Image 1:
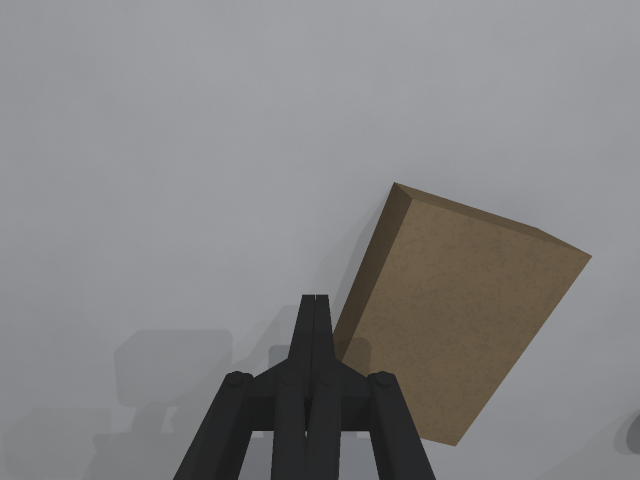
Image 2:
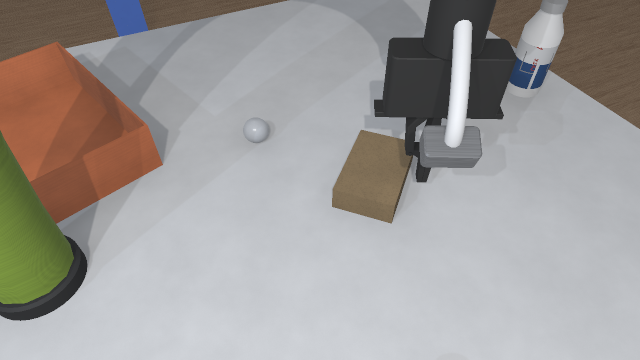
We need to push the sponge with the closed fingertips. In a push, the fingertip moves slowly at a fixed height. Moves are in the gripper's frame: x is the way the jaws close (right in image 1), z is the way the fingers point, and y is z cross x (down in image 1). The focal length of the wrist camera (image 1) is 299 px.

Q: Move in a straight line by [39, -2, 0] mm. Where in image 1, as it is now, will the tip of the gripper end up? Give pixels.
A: [407, 303]

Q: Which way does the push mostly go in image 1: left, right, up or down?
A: right

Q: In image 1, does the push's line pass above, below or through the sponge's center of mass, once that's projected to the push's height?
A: Above it

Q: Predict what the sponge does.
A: It slides, and turns clockwise by about 10° (seen from above).

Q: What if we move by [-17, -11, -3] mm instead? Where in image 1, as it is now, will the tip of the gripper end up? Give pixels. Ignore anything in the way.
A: [273, 290]

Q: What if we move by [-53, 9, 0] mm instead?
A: [196, 325]

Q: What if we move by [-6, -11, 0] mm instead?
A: [301, 286]

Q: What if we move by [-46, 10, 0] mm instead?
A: [211, 327]
